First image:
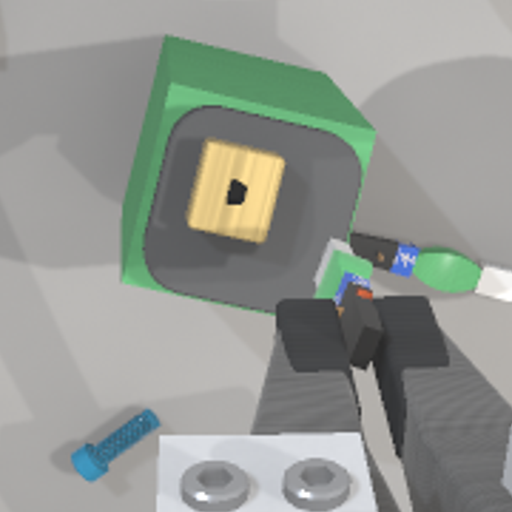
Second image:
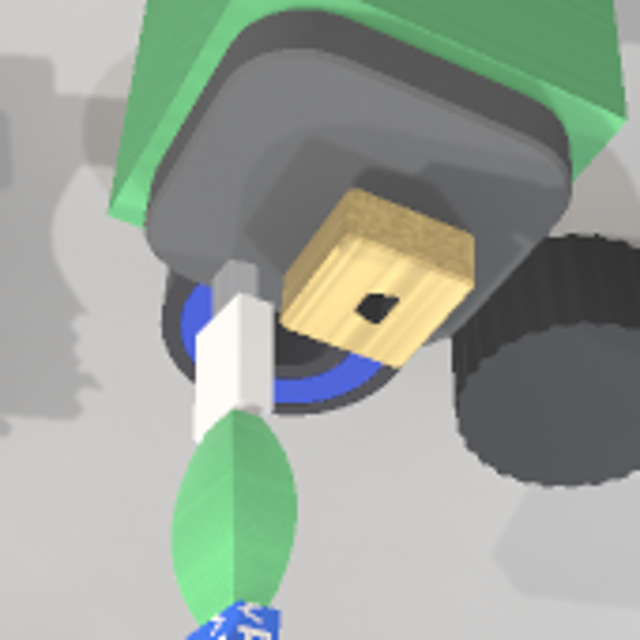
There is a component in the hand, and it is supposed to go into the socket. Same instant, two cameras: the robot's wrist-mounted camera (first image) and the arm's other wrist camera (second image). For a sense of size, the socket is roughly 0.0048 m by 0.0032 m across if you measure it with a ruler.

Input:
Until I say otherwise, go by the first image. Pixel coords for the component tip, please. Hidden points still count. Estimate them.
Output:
(329, 255)

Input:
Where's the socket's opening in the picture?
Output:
(236, 193)

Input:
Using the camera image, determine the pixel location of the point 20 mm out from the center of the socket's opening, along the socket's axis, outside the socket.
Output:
(250, 215)

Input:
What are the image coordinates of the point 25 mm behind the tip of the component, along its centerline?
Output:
(341, 287)

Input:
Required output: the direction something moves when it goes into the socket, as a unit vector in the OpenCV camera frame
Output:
[-0.06, 0.01, 1.00]

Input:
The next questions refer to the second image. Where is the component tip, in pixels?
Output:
(233, 271)

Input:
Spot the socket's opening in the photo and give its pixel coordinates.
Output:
(375, 307)

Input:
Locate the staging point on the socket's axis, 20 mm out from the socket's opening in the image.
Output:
(364, 479)

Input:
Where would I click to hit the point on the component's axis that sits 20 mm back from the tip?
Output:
(233, 468)

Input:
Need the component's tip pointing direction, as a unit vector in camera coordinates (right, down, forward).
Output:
[0.00, -0.81, 0.58]

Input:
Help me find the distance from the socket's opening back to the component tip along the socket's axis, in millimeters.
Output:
7.5 mm

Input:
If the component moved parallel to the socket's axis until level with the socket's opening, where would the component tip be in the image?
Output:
(241, 210)

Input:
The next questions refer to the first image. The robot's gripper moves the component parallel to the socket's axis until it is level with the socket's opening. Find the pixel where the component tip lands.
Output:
(321, 246)

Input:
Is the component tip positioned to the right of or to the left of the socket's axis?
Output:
right

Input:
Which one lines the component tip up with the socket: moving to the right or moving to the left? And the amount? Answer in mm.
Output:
left, 14.9 mm

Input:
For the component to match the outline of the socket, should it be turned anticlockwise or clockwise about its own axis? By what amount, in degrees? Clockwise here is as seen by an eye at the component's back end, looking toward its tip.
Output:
Can't tell exactly from this view: probably between 11.0° clockwise and 17.0° anticlockwise. A closer look or another angle would help.

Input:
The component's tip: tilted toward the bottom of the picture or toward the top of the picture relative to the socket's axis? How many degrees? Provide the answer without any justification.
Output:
down, 2.2°

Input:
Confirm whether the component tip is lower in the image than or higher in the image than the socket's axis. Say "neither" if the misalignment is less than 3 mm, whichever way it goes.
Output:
lower

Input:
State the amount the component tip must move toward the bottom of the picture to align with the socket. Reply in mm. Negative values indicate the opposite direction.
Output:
-9.7

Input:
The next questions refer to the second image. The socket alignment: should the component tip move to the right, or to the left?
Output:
right

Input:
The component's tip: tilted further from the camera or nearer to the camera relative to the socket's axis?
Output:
nearer

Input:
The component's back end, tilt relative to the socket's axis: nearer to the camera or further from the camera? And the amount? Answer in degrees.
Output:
further, 3.1°
